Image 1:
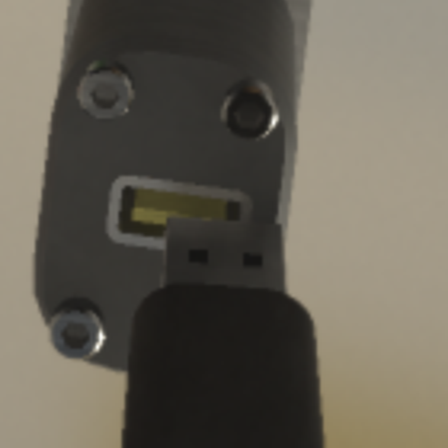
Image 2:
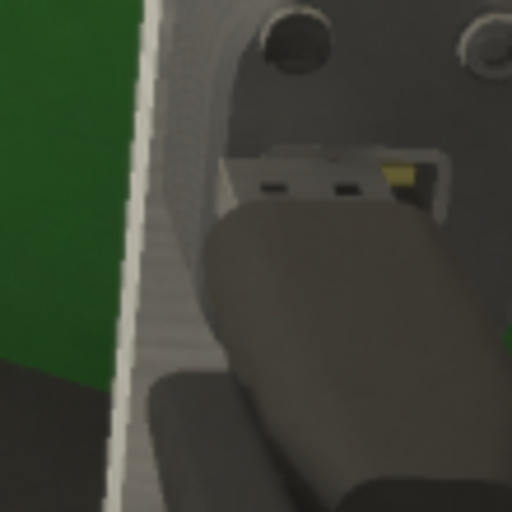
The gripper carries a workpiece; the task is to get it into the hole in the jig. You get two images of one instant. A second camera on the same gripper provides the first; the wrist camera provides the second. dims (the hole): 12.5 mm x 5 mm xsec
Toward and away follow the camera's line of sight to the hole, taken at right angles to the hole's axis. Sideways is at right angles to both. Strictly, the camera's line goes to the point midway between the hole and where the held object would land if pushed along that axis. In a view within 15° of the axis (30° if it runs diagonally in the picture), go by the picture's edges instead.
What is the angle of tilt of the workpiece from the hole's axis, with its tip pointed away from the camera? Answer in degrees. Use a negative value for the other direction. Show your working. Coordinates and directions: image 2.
If it were straight, the workpiece would be seen about 28° from end-on
It's seen about 26° from end-on
Its rear end leans 28 - 26 = 2° closer to the camera, so its tip points farther from the camera
So: 2
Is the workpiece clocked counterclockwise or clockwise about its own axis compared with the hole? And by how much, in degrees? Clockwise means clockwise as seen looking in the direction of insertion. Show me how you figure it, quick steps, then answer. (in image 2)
Across its tip, its midline runs from (216, 183) to (375, 186)
Matched to the hole, that would run from (216, 180) to (375, 189)
So it's rolled about 2° counterclockwise
So: Counterclockwise, 2°
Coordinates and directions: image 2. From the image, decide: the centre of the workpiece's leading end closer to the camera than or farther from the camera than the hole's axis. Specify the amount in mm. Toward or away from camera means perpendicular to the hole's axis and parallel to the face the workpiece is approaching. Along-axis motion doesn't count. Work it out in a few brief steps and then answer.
Image 2: tip at (296, 184), hole at (353, 189)
Image 1: tip at (223, 239), hole at (179, 216)
Let g be the gap along the axis, d the offset away from image 2's camera, and s the offset to the right in image 2
s ≈ -3.7 mm
In image 2 it looks -2.1 mm out along the axis: 0.48 g + 0.88 d + 0.02 s = -2.1
In image 1 it looks 1.5 mm out along the axis: 0.56 g - 0.73 d + 0.4 s = 1.5
Solving: g = 1.4 mm, d = -3.0 mm
So: Closer, 3.0 mm
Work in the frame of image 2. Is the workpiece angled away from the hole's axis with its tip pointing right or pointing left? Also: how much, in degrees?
Right, 2°
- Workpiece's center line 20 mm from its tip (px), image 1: (223, 399)
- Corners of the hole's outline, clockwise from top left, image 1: (122, 184), (242, 201), (236, 249), (116, 232)
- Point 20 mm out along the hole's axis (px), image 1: (163, 365)
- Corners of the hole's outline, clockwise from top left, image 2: (275, 156), (438, 162), (431, 222), (269, 216)
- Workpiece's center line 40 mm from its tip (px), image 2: (412, 476)
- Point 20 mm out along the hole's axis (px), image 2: (423, 320)
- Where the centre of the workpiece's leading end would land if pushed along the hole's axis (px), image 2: (292, 177)
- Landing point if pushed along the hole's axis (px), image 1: (224, 231)
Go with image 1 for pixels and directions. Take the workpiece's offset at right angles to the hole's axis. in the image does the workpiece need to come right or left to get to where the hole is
left
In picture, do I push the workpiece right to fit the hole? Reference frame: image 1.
No
